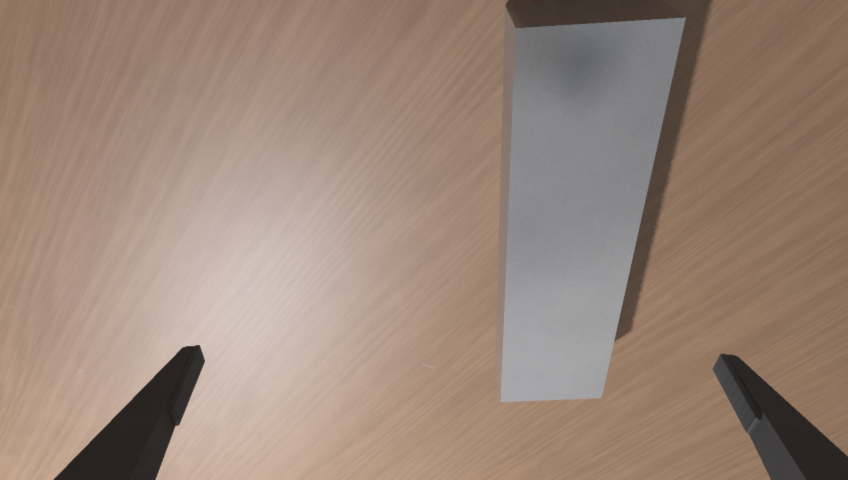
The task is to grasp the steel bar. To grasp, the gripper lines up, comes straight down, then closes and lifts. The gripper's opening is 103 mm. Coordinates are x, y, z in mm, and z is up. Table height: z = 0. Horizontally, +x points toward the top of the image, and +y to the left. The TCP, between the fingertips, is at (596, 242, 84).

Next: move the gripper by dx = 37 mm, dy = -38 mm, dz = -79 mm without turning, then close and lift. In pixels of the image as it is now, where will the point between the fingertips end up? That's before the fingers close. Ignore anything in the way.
(590, 43)

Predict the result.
It swings in the fingers, since they grip too far from its center of mass.
